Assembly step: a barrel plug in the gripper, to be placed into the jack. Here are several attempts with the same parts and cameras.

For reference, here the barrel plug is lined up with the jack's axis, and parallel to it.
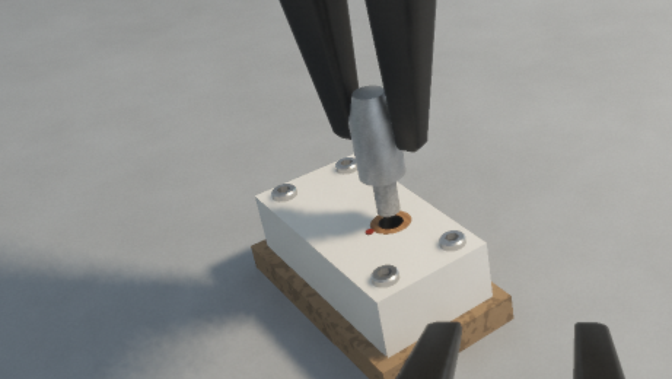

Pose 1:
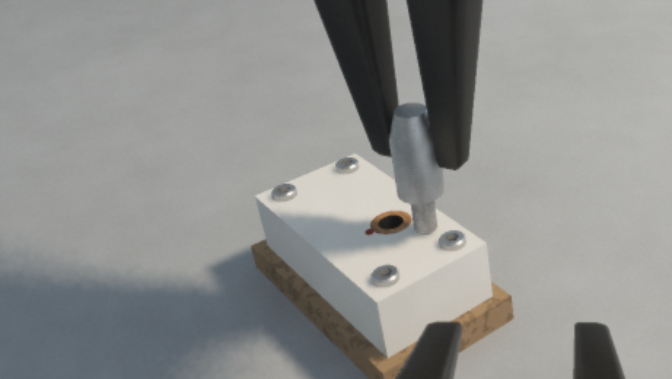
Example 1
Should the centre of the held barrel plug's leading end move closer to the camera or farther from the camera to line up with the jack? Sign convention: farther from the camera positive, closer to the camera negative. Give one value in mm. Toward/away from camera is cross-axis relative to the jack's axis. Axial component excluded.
6.3

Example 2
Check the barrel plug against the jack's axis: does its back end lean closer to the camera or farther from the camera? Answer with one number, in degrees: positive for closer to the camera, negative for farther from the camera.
1

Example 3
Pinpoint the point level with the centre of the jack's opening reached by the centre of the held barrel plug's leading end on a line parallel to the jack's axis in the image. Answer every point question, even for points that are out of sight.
[426, 230]

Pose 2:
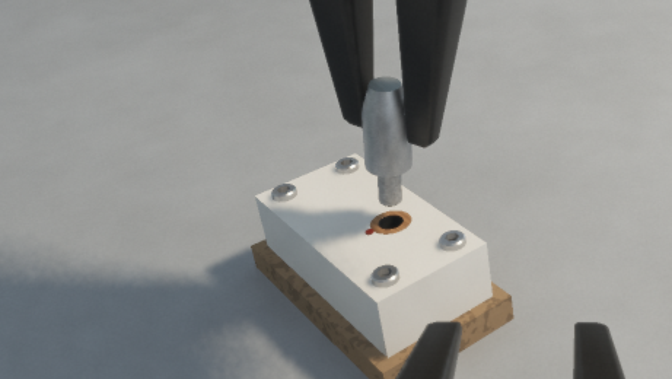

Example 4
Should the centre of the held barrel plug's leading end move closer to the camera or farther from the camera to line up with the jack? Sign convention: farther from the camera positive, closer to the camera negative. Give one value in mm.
-1.1

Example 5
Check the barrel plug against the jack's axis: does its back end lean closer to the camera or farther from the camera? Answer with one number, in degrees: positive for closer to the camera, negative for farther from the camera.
5

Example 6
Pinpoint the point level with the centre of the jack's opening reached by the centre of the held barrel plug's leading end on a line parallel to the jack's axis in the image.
[393, 219]
